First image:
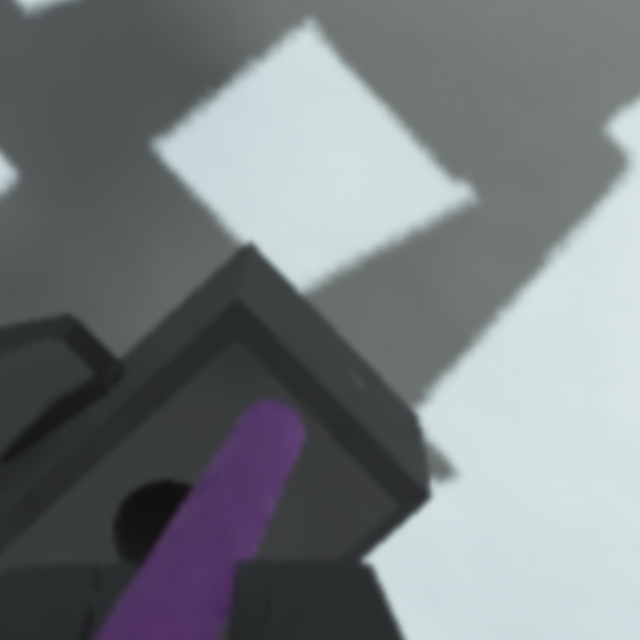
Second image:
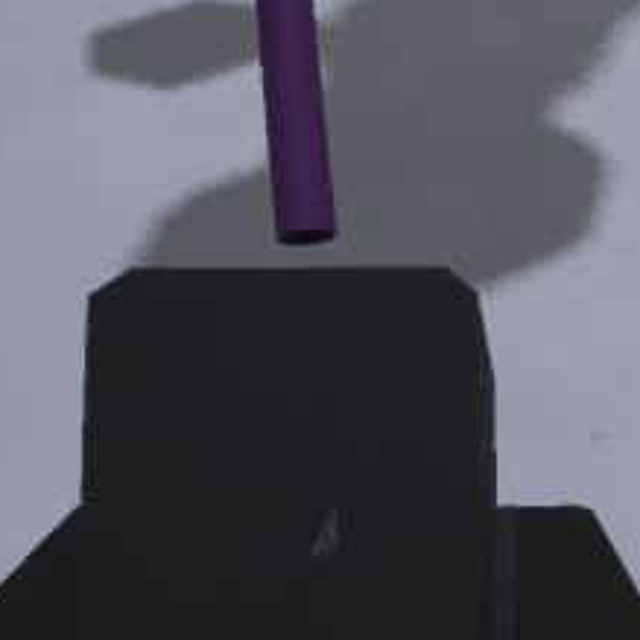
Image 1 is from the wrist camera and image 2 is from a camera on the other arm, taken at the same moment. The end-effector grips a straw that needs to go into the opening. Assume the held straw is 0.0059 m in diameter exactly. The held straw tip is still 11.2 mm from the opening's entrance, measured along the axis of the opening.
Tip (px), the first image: [270, 433]
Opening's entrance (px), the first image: [168, 533]
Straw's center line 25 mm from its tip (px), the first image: [242, 486]
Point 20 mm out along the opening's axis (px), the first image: [152, 609]
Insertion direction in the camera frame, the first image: [-0.09, -0.13, 0.99]
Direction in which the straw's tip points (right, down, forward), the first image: [-0.03, -0.01, 1.00]
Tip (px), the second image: [307, 237]
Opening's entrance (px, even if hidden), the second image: [308, 322]
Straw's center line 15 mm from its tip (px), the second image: [292, 94]
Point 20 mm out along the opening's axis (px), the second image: [314, 97]
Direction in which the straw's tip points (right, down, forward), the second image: [0.15, 0.95, -0.28]
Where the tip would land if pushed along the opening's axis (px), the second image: [304, 351]
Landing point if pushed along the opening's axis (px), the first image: [273, 400]

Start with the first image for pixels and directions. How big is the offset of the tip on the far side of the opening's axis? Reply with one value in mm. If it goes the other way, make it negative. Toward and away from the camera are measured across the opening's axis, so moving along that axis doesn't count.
-14.9

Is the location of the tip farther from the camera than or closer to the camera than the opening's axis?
Closer

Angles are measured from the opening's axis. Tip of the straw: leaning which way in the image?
Right

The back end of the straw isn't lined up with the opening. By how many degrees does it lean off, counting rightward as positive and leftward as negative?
-5°

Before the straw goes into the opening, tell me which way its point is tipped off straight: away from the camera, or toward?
Away

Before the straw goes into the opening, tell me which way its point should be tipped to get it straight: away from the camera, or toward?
Toward

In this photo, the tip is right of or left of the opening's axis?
Right

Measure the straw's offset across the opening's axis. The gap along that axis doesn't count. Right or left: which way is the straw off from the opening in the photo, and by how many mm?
Right, 7.7 mm
